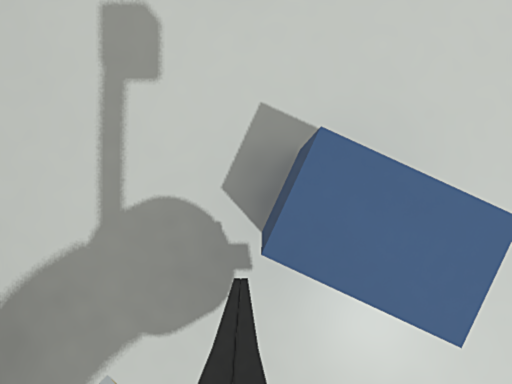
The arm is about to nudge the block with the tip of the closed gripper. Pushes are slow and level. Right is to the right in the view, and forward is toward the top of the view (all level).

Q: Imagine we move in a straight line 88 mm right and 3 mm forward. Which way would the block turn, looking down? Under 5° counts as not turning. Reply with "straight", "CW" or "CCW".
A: CCW

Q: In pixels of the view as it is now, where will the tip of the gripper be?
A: (423, 285)

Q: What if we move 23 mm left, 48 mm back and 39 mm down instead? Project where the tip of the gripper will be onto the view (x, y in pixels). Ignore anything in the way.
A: (208, 347)

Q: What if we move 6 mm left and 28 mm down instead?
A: (234, 274)

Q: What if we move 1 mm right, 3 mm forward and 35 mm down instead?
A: (247, 266)
